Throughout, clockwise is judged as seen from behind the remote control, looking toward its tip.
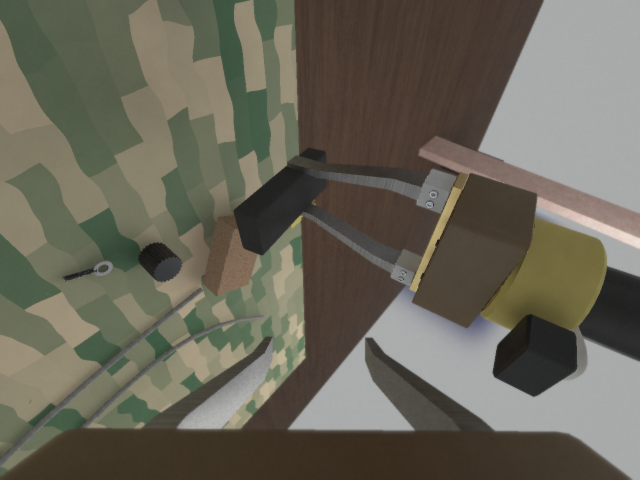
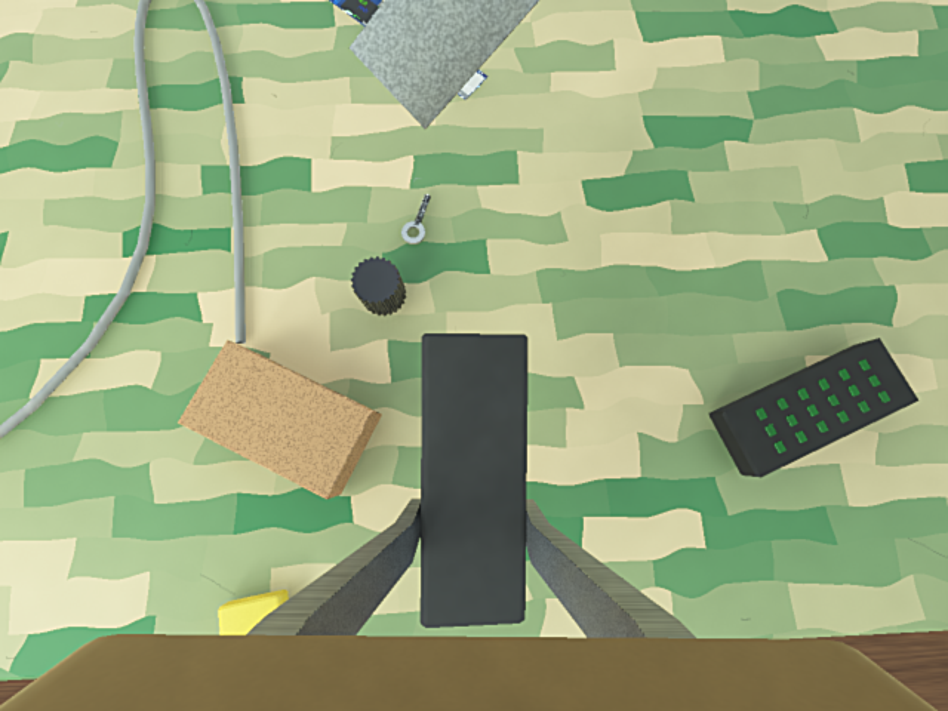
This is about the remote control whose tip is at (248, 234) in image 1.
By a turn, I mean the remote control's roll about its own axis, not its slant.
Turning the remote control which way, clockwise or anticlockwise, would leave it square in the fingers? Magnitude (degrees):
Anticlockwise, 6°
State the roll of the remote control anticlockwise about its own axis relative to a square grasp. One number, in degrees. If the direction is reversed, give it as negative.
-6
